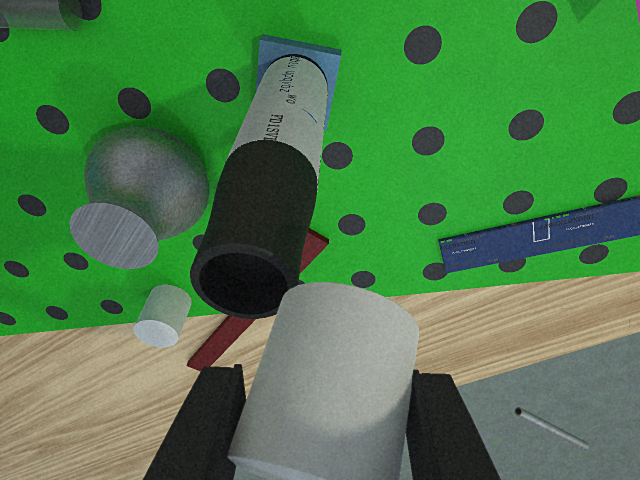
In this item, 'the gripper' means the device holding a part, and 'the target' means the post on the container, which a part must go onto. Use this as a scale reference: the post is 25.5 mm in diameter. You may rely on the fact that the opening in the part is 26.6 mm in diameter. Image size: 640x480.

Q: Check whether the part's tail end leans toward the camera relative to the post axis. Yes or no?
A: no
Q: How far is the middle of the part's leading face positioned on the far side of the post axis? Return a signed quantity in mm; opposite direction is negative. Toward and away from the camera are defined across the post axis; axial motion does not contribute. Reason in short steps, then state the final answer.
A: Leading end at [348, 319], post at [243, 285]
Gap along the axis ≈ 10.3 mm
Pushed straight on, it lands at [348, 284]
Its miss has a component of 15.2 px toward the camera
Scale that way ≈ 2.96 px/mm
Offset = 15.2 / 2.96 = 5.1 mm
Final answer: -5.1
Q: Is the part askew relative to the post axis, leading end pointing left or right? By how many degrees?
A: right, 10°
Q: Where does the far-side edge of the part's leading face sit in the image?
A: [341, 344]
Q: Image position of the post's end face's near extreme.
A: [244, 247]
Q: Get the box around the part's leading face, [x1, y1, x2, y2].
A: [282, 281, 419, 349]
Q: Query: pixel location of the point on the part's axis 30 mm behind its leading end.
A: [310, 474]
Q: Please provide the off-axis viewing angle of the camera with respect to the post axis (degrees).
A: 48°
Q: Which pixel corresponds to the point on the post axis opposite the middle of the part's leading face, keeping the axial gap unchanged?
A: [234, 320]
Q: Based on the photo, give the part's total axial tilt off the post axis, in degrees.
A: 18°
